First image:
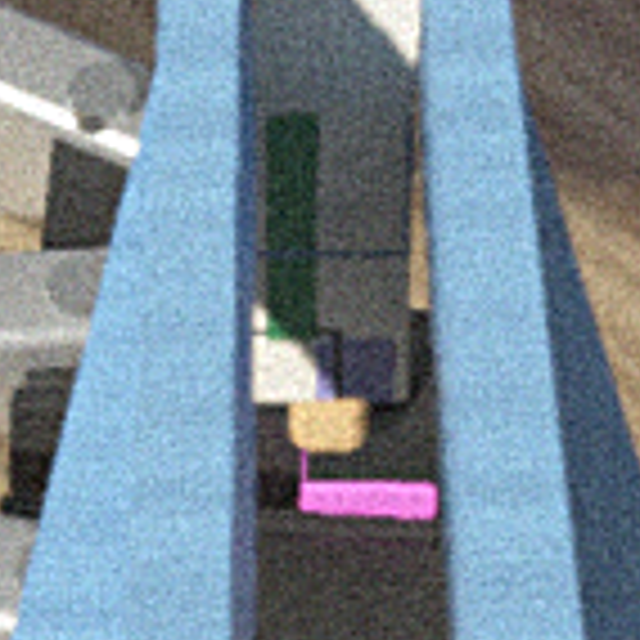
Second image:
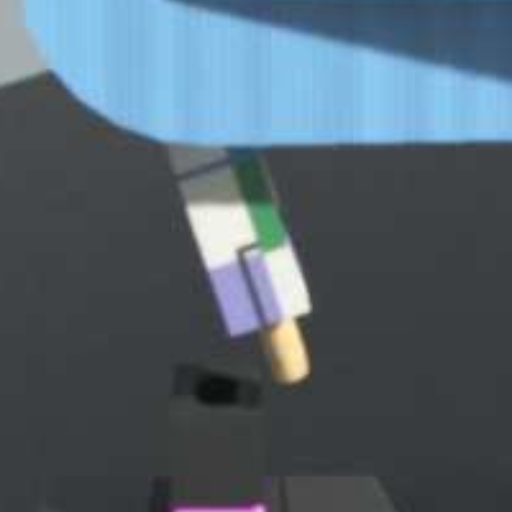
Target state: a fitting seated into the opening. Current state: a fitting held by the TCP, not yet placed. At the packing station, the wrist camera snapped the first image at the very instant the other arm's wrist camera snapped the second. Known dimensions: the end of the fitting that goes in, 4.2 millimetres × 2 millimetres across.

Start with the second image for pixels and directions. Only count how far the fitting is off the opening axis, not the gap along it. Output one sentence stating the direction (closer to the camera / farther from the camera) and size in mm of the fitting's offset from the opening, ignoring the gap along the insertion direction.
The fitting is 3 mm closer to the camera.
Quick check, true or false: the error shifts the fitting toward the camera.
True
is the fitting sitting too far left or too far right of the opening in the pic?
too far right
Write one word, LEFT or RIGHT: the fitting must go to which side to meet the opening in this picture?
LEFT
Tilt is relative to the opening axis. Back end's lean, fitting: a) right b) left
b
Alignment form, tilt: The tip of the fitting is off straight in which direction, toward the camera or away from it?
The tip is off straight by 2° away from the camera.
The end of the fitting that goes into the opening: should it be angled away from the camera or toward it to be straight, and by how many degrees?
Toward the camera, 2°
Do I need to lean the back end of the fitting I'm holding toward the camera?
No.
